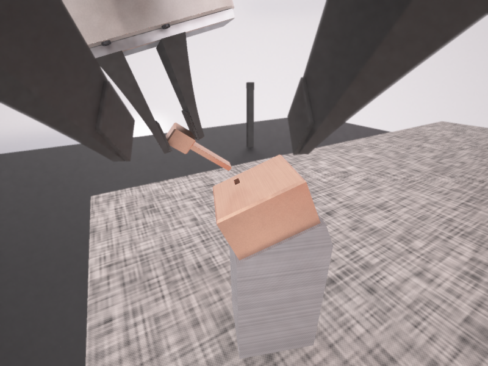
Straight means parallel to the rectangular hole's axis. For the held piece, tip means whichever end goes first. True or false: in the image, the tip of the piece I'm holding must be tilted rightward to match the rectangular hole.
False
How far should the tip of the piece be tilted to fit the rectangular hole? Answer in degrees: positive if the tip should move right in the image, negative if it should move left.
-29°
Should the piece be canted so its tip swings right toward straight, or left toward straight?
Left
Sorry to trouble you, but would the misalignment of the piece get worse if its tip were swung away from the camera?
Yes
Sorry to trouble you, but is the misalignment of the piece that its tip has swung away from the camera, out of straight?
Yes
